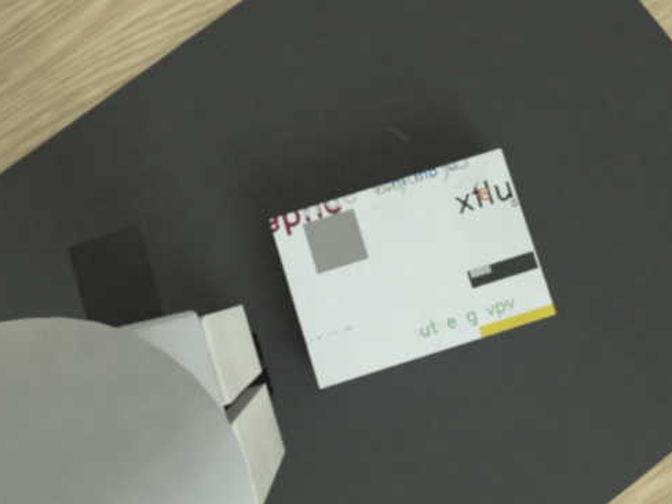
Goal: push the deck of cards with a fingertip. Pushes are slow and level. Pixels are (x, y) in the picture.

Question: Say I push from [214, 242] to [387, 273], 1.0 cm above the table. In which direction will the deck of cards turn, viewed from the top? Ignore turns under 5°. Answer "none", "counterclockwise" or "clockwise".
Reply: none
